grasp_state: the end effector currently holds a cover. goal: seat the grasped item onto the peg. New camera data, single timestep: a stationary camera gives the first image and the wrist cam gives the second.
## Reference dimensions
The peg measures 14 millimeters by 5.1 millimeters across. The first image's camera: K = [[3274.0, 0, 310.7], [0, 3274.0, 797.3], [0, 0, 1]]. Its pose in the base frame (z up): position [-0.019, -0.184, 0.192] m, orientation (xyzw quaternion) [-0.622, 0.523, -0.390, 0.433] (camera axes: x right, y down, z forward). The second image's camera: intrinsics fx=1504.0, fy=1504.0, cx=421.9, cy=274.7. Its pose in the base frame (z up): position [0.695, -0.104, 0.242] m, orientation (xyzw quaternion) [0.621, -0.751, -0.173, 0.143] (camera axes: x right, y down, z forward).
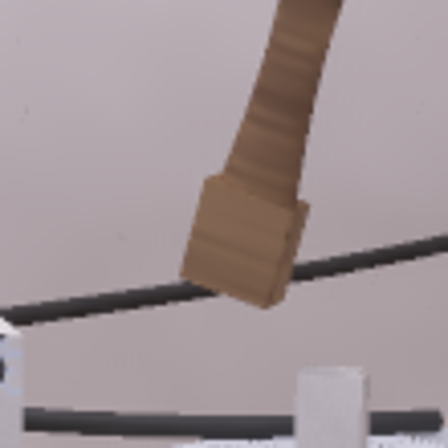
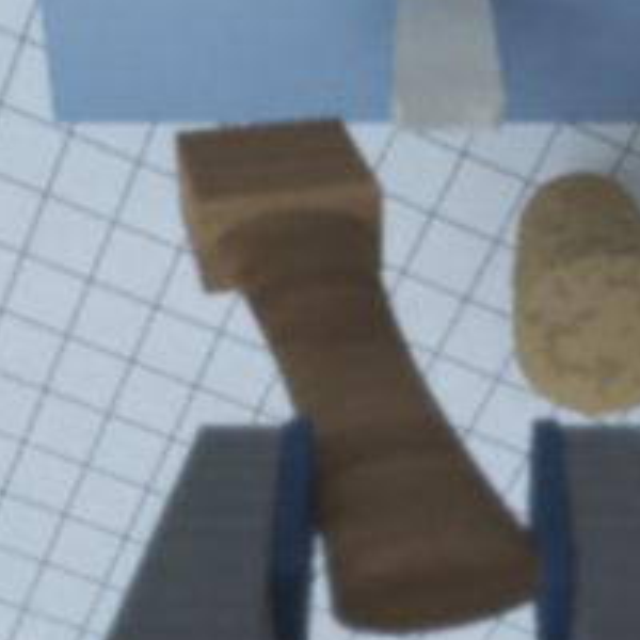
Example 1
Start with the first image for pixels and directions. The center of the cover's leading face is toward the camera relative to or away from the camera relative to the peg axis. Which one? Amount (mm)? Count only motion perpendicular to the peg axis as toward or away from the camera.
Away, 6.6 mm
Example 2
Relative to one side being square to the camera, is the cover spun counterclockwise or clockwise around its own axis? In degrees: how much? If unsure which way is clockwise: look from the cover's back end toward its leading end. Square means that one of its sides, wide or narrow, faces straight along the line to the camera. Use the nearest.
Clockwise, 17 degrees
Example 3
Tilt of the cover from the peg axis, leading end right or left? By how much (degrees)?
Left, 14 degrees
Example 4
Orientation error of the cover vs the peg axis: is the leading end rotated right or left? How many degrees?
Left, 14 degrees
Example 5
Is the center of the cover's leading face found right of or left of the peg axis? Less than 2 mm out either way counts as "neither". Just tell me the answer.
Left
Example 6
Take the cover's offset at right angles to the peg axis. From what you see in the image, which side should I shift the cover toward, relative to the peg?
The right
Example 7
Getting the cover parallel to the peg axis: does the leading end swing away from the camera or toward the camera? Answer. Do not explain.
Toward
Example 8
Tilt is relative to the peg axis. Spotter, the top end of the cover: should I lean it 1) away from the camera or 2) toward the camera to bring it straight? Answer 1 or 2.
1
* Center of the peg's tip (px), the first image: (334, 367)
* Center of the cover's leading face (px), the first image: (231, 289)
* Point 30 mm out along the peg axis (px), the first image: (339, 219)
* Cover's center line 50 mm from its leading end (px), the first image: (296, 51)
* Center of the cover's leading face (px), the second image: (260, 165)
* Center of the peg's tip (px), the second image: (447, 117)
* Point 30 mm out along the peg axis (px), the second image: (452, 212)
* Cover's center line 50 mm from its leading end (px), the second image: (351, 375)
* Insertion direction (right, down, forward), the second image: [0.00, -0.44, 0.90]
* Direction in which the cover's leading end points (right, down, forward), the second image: [-0.26, -0.44, 0.86]
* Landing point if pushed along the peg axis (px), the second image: (271, 124)
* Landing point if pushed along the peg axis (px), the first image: (229, 358)
